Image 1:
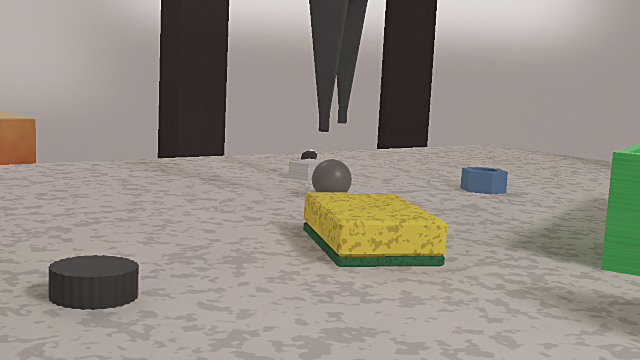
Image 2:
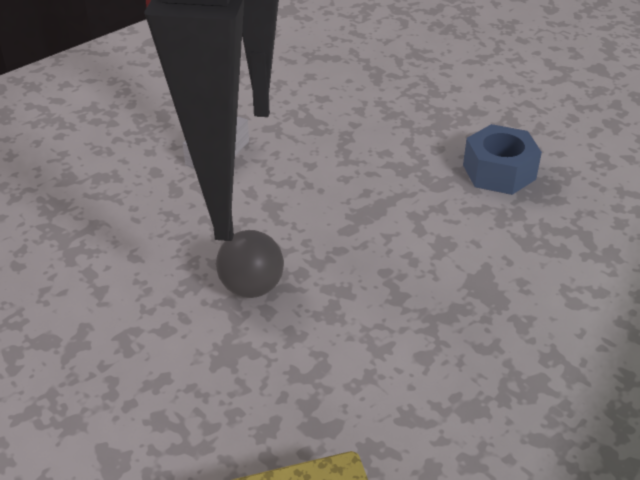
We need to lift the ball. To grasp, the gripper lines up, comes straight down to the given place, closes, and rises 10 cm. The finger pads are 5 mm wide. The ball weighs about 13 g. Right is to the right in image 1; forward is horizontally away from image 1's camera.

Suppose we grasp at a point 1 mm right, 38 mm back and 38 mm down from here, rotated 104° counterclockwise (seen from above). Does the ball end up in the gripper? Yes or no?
No
